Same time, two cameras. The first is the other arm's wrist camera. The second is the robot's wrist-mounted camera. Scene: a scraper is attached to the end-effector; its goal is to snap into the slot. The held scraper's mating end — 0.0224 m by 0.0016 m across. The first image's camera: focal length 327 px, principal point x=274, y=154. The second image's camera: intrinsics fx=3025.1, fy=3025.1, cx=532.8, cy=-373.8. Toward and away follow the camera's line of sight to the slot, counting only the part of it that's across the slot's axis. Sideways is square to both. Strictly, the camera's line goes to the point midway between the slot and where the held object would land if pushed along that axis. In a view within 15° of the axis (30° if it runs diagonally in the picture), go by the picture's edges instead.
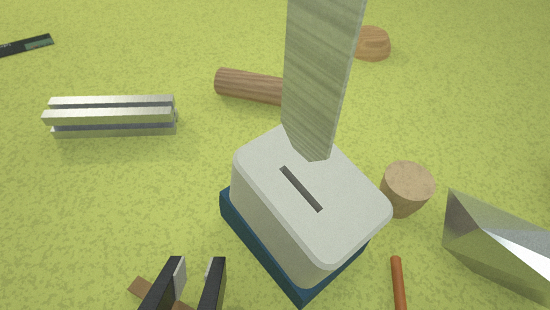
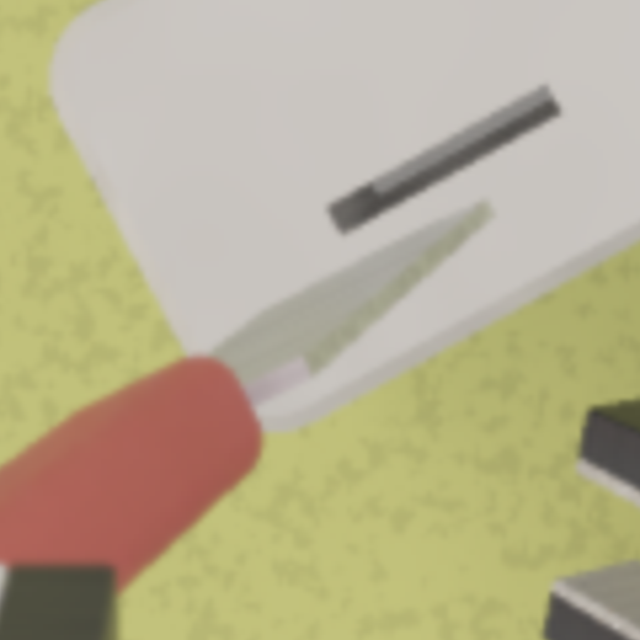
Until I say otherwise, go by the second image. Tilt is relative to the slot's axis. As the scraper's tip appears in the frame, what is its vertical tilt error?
Tip tilted up

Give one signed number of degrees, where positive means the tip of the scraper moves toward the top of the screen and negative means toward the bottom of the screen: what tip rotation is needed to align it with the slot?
-5

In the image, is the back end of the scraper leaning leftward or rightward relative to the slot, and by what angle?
Leftward, 10°

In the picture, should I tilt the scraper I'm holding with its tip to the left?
Yes

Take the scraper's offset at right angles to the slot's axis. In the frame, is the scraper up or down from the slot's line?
It's down from the line in the frame.

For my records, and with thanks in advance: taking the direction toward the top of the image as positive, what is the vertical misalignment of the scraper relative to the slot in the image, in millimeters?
-4.8 mm

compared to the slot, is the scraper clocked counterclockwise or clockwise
clockwise

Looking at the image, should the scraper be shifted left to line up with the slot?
No
